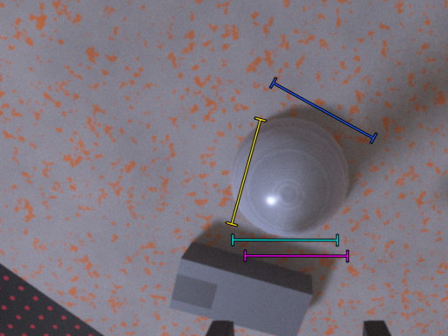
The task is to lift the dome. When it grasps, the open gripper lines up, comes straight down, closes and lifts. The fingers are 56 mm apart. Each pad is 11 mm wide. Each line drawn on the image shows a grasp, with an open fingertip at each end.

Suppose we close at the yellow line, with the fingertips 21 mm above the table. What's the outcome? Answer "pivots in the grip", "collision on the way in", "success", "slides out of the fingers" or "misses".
slides out of the fingers
